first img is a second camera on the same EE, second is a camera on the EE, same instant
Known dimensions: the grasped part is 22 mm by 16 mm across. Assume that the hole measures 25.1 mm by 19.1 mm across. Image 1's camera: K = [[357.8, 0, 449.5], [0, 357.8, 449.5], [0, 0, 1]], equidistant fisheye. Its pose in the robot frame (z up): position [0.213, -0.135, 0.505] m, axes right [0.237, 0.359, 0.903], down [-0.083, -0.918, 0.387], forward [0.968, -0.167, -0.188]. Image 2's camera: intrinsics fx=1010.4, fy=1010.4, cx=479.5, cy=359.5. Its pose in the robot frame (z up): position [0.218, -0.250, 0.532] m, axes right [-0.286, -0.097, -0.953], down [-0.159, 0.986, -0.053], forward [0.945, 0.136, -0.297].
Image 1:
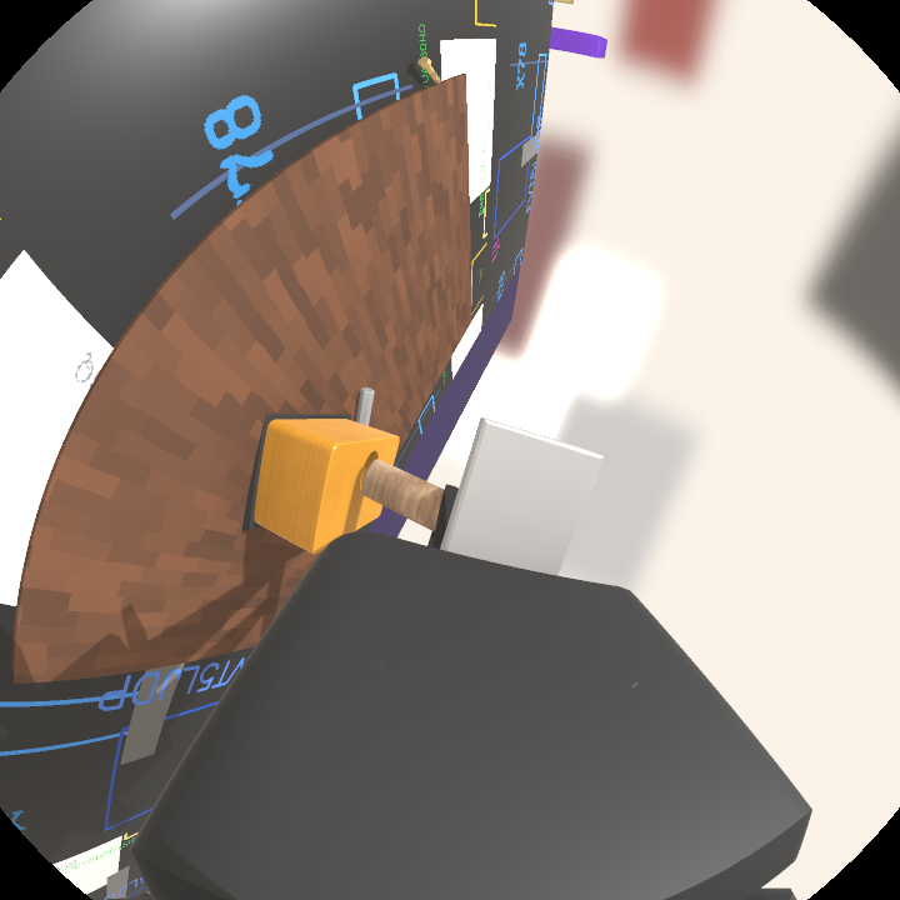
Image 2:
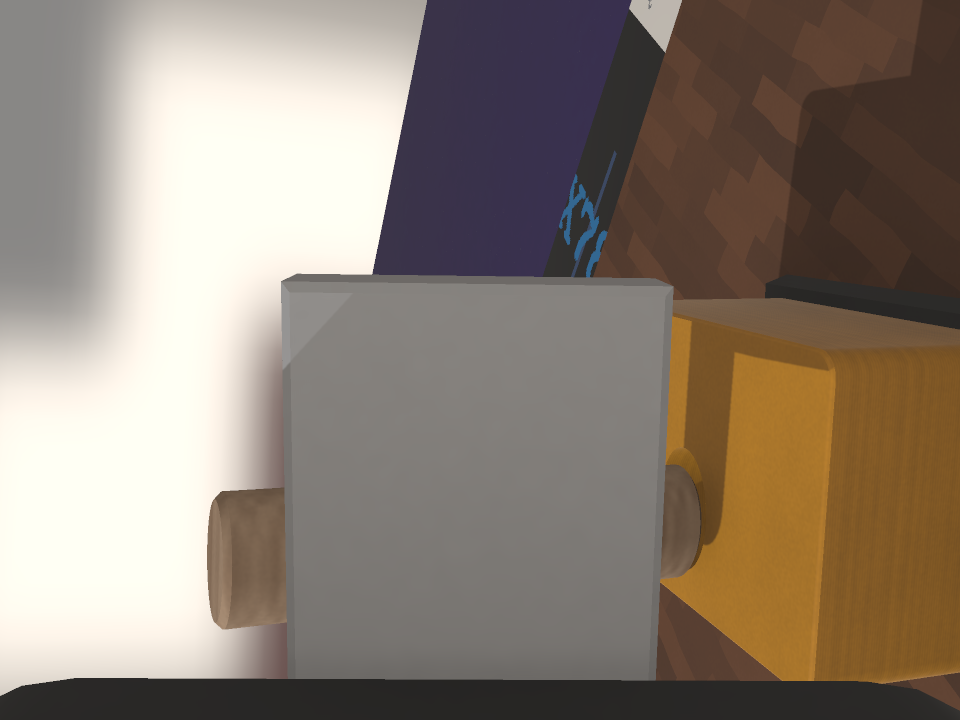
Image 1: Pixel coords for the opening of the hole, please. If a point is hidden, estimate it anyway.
[369, 471]
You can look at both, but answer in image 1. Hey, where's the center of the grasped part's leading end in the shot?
[370, 477]
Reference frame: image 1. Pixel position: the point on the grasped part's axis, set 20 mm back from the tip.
[400, 492]
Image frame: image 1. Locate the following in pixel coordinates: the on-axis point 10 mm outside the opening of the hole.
[384, 477]
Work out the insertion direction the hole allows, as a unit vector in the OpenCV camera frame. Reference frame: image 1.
[-0.93, -0.31, 0.20]
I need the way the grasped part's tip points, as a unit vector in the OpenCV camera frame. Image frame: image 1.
[-0.87, -0.36, 0.32]
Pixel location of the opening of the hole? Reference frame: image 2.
[682, 508]
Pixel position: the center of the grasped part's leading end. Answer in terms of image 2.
[679, 520]
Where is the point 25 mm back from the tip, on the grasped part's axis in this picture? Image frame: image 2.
[566, 530]
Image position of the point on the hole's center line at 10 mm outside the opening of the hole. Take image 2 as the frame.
[637, 512]
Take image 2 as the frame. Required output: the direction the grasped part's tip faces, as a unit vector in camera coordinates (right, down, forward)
[0.91, -0.01, 0.42]
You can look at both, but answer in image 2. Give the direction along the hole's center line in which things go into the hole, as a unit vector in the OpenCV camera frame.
[0.96, -0.03, 0.28]
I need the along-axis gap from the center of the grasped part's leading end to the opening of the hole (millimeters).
4.7 mm
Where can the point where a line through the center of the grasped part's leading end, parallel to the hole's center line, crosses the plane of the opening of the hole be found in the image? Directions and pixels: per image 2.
[701, 518]
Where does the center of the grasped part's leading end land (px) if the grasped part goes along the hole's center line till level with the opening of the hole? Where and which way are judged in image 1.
[362, 474]
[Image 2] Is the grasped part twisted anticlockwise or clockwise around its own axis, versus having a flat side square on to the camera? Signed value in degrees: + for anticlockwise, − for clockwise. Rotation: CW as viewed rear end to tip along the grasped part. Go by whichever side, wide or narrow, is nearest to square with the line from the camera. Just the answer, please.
-20
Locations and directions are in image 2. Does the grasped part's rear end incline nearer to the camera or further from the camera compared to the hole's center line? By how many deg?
Nearer, 8 deg
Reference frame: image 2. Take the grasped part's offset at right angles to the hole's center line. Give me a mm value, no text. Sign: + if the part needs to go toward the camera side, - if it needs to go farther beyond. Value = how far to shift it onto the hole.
-7.4
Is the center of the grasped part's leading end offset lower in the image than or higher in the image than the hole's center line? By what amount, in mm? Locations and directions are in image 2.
Lower, 2.3 mm
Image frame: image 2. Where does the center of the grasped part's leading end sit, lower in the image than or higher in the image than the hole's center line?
Lower
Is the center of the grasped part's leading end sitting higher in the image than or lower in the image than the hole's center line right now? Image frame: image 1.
Lower
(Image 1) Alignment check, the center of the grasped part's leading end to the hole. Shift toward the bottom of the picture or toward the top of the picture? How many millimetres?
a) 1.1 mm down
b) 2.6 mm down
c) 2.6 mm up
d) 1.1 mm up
c
